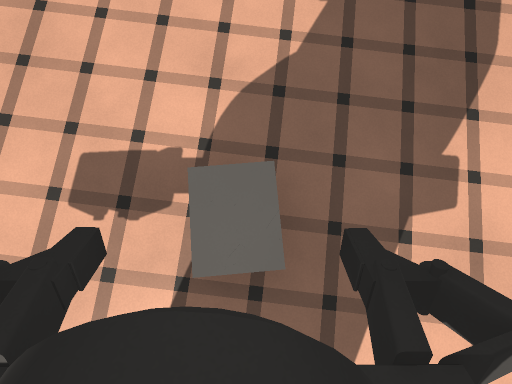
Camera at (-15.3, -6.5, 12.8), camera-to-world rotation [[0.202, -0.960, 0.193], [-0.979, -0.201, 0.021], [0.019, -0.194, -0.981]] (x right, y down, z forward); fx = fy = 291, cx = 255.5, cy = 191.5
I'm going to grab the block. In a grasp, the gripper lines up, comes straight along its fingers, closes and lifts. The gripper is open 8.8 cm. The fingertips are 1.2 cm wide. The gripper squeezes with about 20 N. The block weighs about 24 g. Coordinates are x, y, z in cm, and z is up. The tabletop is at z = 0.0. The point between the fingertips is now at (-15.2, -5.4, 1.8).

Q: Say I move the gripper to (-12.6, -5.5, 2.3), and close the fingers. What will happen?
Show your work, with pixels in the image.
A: Open fingertips: (120, 171) and (358, 173)
Their height above the table: 2.3 cm
Way in: clear.
Between the pads: nothing. They close 0.1 cm short of it.
Answer: The fingers miss it, and close on air.

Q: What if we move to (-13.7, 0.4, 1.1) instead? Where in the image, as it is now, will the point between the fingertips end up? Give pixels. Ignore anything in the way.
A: (93, 176)

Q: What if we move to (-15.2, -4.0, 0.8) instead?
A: (190, 234)
